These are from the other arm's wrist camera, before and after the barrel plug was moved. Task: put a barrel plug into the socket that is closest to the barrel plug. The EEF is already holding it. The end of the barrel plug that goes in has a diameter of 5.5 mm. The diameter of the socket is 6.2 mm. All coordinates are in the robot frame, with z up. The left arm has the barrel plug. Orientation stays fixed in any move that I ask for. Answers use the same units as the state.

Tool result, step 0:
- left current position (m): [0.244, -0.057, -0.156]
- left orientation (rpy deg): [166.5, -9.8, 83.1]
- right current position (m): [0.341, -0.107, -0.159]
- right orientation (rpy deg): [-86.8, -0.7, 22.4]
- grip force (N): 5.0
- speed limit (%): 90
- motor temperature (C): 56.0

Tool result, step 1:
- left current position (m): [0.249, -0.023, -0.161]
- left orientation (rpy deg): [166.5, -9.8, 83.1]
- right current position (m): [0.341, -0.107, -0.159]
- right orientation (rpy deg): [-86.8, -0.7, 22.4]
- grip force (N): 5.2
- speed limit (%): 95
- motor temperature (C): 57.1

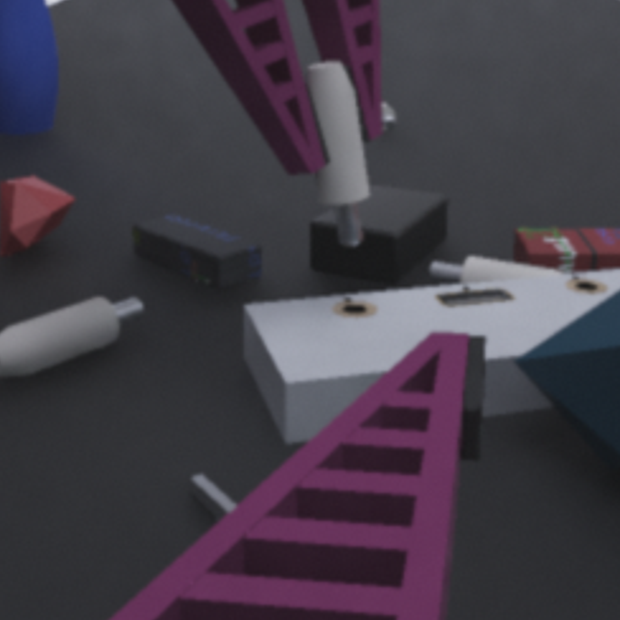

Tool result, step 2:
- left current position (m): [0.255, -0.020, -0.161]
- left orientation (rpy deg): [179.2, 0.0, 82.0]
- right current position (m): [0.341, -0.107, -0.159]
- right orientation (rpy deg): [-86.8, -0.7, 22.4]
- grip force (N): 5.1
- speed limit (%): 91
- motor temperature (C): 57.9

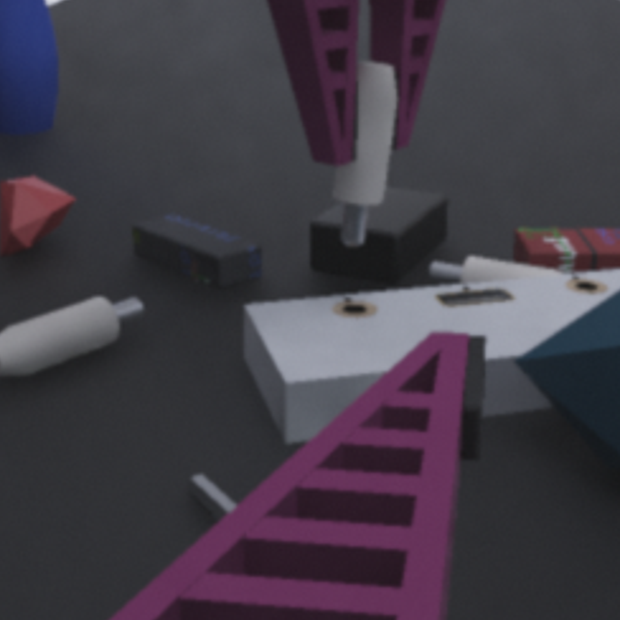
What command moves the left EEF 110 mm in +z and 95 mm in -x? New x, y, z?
[0.160, -0.020, -0.051]
